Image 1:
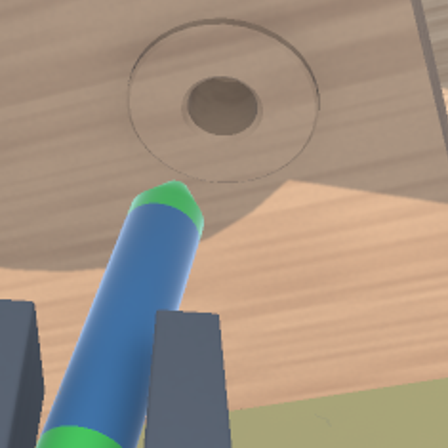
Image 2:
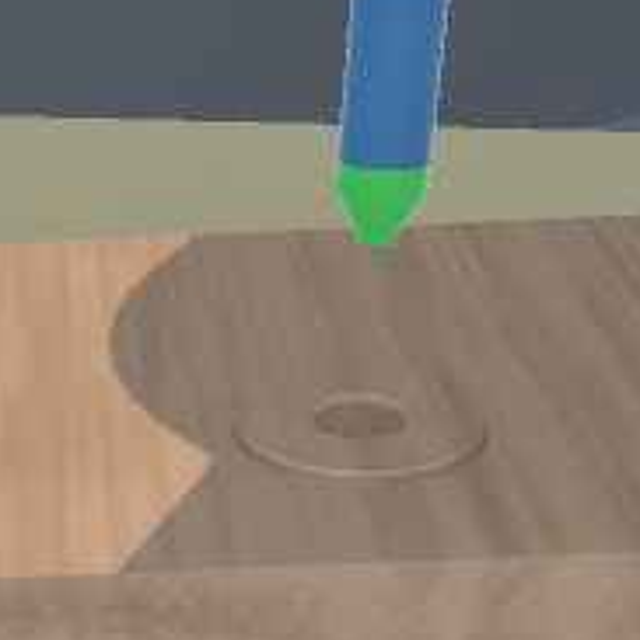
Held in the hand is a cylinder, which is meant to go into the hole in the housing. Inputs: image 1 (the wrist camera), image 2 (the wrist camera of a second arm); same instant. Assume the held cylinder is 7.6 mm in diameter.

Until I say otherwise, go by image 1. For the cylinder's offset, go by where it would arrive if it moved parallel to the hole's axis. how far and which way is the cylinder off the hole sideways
3.7 mm left
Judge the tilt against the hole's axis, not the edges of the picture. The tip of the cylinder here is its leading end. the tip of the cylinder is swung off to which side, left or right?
right
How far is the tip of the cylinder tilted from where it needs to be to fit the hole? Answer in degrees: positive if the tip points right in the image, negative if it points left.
+6.5°
